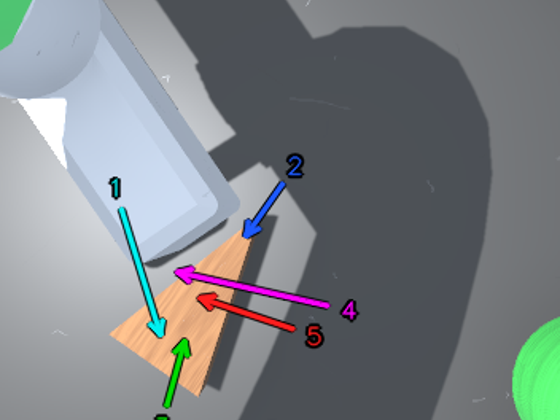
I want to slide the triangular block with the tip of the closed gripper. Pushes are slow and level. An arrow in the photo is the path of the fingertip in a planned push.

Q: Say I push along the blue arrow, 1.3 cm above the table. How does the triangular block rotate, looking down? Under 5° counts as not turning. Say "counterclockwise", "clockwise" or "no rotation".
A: no rotation
